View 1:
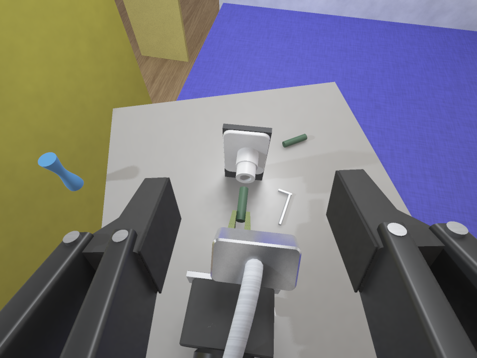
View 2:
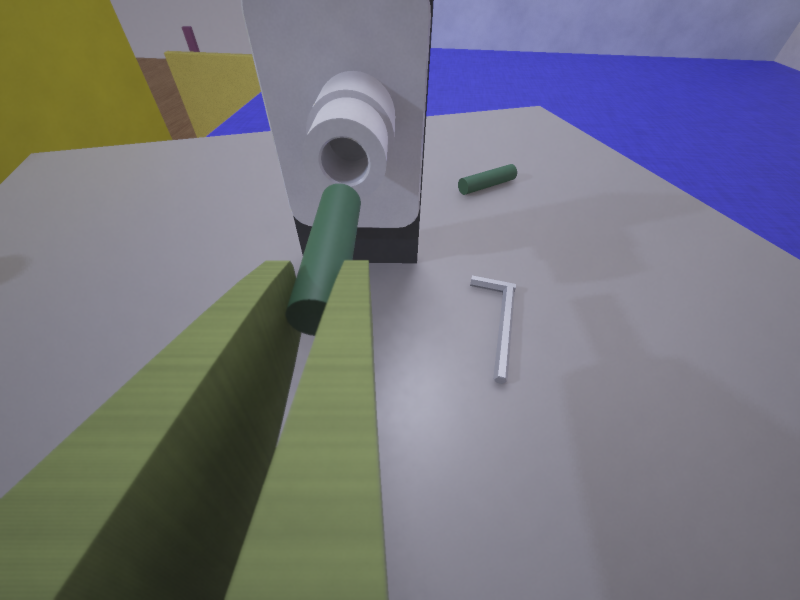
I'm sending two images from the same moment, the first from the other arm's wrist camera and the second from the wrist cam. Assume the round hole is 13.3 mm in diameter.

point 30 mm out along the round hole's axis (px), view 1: (242, 200)
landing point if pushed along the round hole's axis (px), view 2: (345, 181)
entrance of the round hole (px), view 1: (245, 178)
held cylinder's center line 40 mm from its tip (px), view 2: (316, 311)
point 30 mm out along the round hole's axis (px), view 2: (329, 223)
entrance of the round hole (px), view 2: (344, 162)
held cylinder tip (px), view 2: (341, 201)
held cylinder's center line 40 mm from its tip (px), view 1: (240, 219)
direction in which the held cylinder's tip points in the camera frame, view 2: [0.00, -0.72, 0.69]
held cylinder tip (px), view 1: (244, 188)

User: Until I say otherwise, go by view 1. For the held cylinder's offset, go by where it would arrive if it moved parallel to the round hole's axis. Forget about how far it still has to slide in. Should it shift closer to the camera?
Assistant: Yes

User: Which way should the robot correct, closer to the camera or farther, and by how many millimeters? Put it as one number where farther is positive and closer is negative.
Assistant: -5.7 mm
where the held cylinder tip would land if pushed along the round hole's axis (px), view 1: (244, 180)

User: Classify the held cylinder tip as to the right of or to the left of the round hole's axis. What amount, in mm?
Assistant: left, 0.1 mm

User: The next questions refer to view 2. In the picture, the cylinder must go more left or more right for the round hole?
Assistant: More left

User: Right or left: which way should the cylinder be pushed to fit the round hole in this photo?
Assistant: It should be pushed to the left.
